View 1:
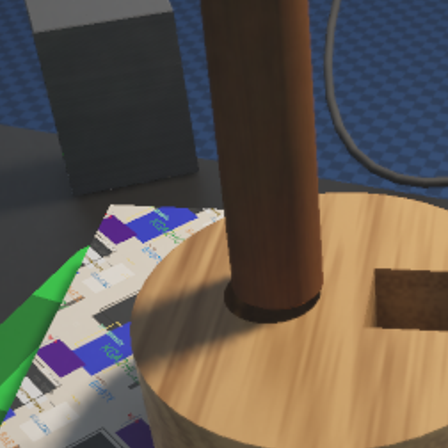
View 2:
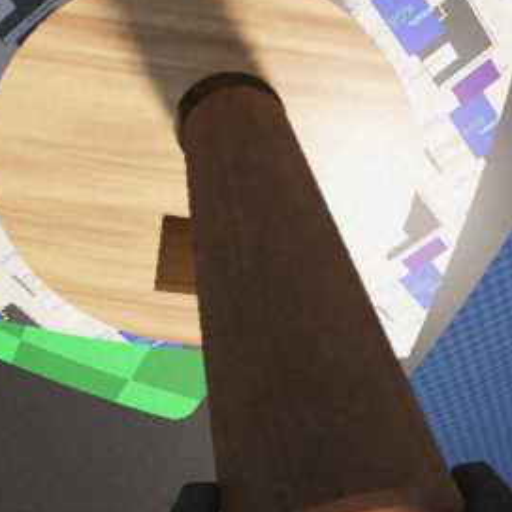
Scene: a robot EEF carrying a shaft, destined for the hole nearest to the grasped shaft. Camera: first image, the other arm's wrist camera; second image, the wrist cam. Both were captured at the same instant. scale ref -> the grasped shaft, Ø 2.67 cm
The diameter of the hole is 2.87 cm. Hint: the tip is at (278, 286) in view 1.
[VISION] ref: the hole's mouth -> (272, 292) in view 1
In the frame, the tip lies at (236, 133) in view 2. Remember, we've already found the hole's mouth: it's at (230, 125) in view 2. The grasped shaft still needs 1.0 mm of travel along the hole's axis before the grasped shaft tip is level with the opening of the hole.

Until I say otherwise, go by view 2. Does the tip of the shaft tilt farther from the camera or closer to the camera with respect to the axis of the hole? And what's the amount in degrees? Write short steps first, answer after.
If it were straight, the shaft would be seen about 26° from end-on
It's seen about 28° from end-on
Its rear end leans 28 - 26 = 2° farther from the camera, so its tip points closer to the camera
=> closer, 2 degrees

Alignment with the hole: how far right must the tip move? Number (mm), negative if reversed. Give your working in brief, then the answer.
Tip at (236, 133), hole at (230, 125)
Gap along the axis ≈ 1.0 mm
Pushed straight in, it lands at (236, 131)
Its miss has a component of 5.0 px right
Scale that way ≈ 4.0 px/mm
Offset = 5.0 / 4.0 = 1.2 mm
=> -1.2

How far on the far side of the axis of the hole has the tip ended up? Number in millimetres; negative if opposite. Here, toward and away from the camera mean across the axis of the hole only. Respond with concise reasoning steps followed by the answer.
View 2: tip at (236, 133), hole at (230, 125)
View 1: tip at (278, 286), hole at (272, 292)
Let g be the gap along the axis, d the offset away from view 2's camera, and s the offset to the right in view 2
s ≈ 1.2 mm
In view 2 it looks 2.1 mm out along the axis: 0.43 g + 0.9 d - 0.01 s = 2.1
In view 1 it looks 1.5 mm out along the axis: 0.78 g + 0.62 s = 1.5
Solving: g = 1.0 mm, d = 1.9 mm
=> 1.9

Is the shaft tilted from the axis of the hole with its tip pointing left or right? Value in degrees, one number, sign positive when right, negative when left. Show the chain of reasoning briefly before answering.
Tip at (236, 133)
50 mm back along its center line: (269, 259)
If it were straight, that would be at (250, 256)
The difference has a component of 18.8 px right
At about 5.71 px/mm, that's 18.8 / 5.71 = 3.3 mm
Its rear end leans asin(3.3 / 50) = 4° that way, so its tip points left
=> -4
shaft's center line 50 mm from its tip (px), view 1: (265, 133)
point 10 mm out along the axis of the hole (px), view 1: (269, 265)
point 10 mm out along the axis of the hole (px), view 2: (232, 143)
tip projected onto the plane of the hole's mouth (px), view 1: (278, 289)
